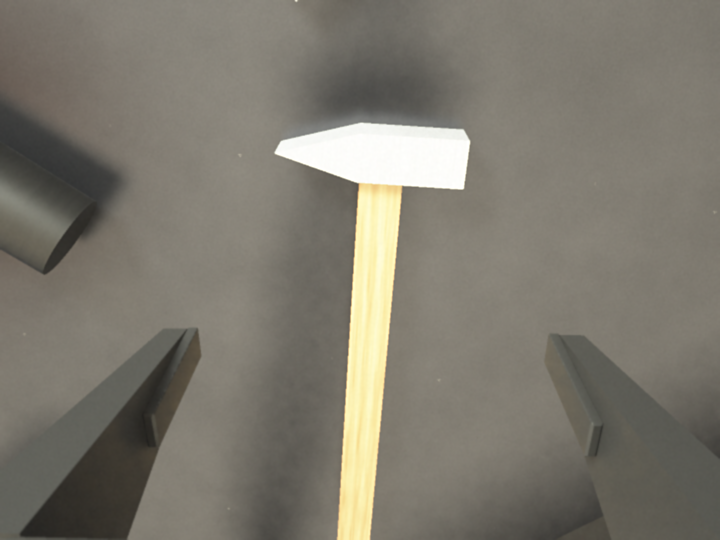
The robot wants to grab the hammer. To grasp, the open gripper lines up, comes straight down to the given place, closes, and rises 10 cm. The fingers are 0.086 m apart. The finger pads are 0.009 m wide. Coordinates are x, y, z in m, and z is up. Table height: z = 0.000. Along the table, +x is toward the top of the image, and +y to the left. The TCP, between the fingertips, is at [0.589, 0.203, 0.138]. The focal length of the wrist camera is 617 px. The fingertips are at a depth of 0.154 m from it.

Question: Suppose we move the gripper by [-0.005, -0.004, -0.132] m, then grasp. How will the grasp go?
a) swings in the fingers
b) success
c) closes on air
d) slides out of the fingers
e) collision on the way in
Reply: b

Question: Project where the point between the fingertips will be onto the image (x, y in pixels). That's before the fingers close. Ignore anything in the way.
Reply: [383, 192]

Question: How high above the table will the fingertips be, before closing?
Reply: 0.007 m
